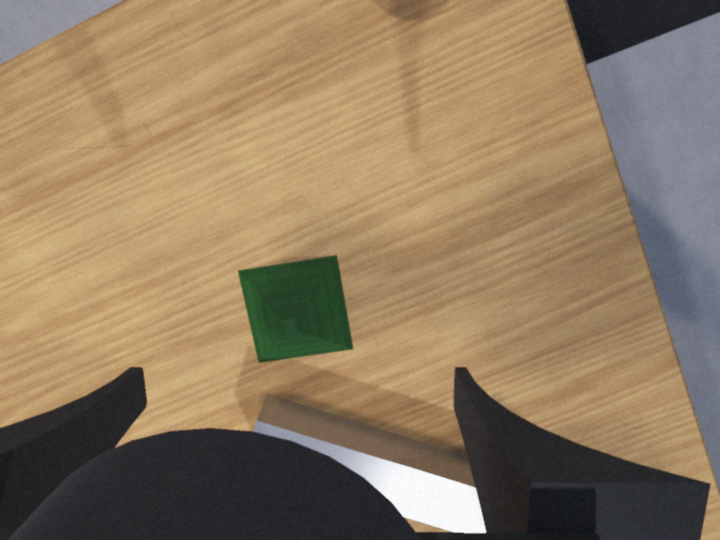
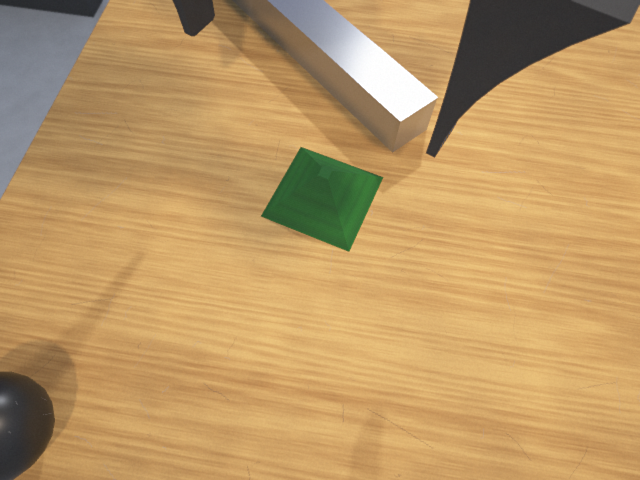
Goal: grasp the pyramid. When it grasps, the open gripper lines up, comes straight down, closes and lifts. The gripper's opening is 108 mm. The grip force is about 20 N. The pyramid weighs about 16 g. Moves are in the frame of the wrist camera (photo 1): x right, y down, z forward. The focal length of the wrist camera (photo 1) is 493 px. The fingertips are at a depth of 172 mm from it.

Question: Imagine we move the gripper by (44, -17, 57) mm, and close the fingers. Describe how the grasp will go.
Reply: A finger hits the pyramid on the way in.

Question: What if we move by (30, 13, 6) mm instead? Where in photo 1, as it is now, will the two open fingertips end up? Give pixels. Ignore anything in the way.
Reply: (234, 417) and (533, 418)

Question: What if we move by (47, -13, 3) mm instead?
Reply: (280, 347) and (585, 347)

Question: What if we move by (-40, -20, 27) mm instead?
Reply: (74, 321) and (340, 321)

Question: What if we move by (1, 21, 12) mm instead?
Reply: (162, 434) and (451, 435)

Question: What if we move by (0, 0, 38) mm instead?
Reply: (183, 365) and (436, 365)

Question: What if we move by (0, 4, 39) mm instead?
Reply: (184, 374) and (436, 374)

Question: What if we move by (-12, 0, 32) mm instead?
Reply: (149, 367) and (409, 367)

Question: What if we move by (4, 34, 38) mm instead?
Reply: (193, 443) and (446, 444)
